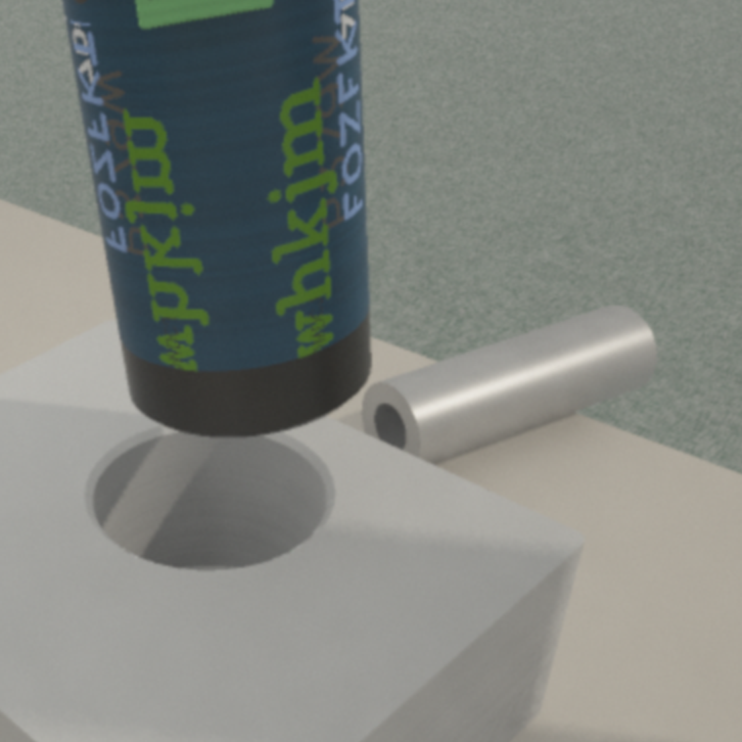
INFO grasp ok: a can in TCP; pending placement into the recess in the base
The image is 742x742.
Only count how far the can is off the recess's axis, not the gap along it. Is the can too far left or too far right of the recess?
right
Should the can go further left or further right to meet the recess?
left
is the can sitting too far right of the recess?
yes
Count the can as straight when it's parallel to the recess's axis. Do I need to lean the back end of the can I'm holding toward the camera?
Yes.
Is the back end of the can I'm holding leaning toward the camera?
No.
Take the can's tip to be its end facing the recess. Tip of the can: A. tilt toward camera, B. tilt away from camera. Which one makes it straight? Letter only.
B
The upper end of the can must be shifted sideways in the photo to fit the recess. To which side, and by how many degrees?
Right, 5.9°
